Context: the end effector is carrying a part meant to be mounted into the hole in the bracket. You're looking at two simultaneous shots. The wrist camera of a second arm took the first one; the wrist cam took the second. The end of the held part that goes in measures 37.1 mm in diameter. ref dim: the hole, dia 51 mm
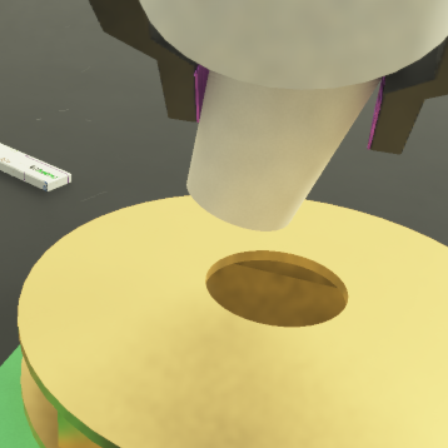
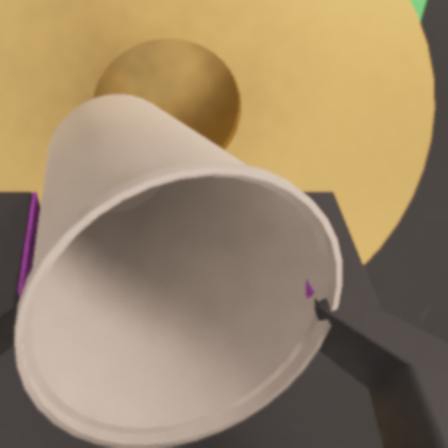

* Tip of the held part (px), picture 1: (239, 199)
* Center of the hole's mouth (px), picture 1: (276, 286)
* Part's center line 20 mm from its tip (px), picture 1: (260, 146)
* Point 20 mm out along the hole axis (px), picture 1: (284, 236)
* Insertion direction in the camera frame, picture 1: [-0.07, 0.81, 0.58]
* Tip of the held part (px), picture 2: (113, 157)
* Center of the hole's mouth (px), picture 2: (166, 111)
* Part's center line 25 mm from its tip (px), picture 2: (135, 202)
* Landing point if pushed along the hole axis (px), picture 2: (116, 115)
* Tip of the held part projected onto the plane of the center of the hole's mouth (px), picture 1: (229, 279)

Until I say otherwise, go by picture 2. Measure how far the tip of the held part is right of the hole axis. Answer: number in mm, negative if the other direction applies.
-17.0

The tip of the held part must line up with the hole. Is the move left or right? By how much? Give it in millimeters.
17.0 mm right

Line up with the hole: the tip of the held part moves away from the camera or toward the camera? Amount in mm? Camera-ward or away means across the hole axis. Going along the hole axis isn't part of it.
0.5 mm toward

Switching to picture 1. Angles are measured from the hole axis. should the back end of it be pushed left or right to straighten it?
left

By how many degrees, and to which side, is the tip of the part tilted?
13° to the left
